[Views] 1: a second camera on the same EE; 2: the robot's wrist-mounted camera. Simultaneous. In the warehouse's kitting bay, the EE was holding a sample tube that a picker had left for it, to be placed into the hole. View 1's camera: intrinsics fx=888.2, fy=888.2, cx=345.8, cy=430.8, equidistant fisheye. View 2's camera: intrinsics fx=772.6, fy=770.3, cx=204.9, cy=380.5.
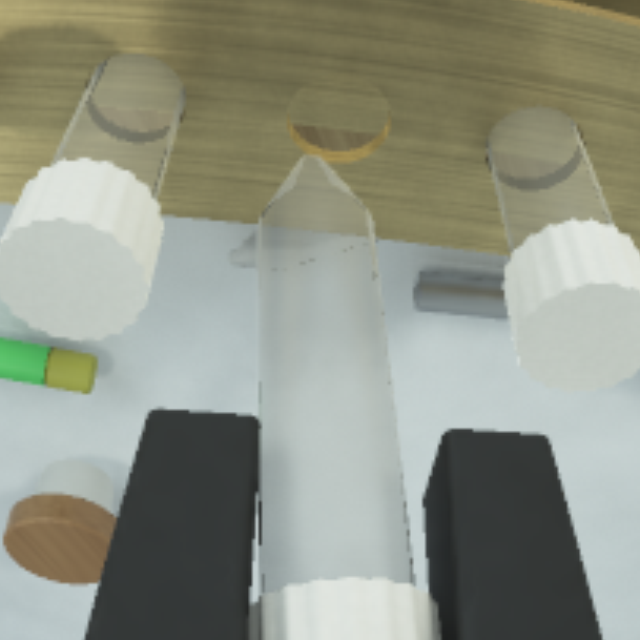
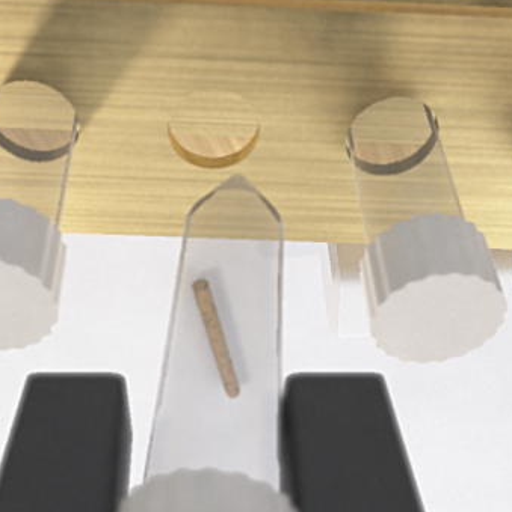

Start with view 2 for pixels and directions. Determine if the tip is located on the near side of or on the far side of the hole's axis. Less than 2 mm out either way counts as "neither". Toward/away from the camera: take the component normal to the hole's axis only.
neither

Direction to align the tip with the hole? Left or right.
Left

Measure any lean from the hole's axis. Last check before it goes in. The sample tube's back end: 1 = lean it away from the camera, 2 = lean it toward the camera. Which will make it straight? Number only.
1

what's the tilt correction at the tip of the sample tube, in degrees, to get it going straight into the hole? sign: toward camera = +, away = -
+6.5°
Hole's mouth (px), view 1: (338, 119)
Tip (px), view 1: (311, 164)
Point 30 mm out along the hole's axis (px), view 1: (337, 281)
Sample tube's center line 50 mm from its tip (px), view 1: (338, 603)
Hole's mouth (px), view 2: (213, 130)
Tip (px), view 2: (237, 184)
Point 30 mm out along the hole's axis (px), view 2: (215, 289)
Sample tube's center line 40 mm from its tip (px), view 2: (217, 420)
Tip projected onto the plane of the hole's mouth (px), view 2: (235, 133)
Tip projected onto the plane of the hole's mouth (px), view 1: (314, 115)

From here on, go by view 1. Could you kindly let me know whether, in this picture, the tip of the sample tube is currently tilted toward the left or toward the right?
The tip is tilted toward the left.

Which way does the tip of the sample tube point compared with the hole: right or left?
Left
